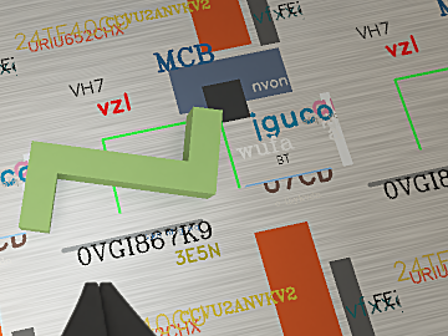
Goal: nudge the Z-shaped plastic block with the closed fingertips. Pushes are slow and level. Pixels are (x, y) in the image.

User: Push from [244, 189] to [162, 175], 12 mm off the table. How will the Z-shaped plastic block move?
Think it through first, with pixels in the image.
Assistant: In the image, it goes mostly left.
The center of mass is at [121, 170].
The push's line passes through the center of mass.
Pushing left, through the center of mass, slides it with almost no turn.
Answer: It slides along with almost no turn.
